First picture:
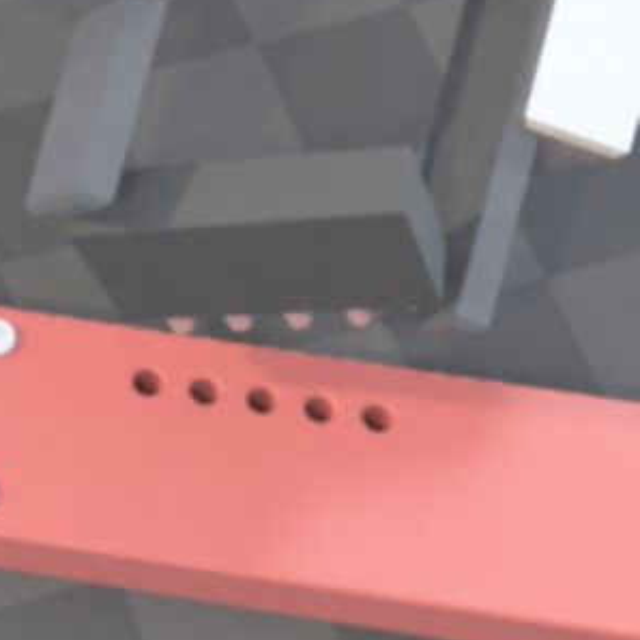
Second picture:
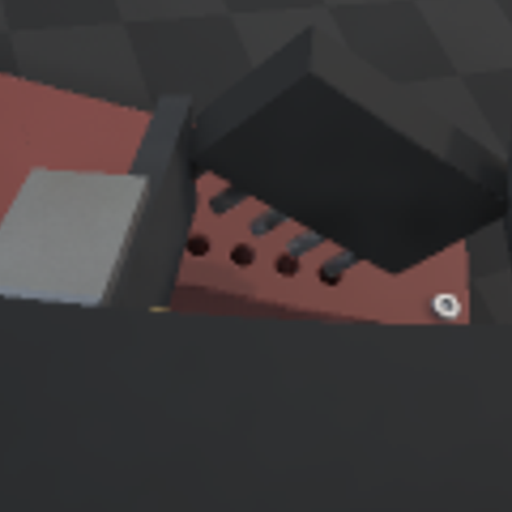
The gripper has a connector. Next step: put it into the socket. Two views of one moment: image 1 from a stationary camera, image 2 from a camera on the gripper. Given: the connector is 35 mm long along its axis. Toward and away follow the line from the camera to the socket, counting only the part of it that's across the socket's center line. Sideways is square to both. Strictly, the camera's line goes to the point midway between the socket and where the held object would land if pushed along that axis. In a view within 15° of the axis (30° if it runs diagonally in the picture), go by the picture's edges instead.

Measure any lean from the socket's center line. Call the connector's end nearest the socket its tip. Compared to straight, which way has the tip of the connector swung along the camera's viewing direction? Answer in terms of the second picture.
Toward the camera
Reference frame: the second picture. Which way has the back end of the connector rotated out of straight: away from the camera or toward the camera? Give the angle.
Away from the camera, 10°
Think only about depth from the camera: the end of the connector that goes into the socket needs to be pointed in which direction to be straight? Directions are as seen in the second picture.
Away from the camera
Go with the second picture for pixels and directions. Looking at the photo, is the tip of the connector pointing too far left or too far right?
It's pointing too far left.
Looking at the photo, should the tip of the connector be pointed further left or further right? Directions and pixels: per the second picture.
It should be pointed further right.
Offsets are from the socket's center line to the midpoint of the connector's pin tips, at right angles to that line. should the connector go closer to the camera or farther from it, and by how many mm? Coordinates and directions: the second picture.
farther from the camera, 5.0 mm
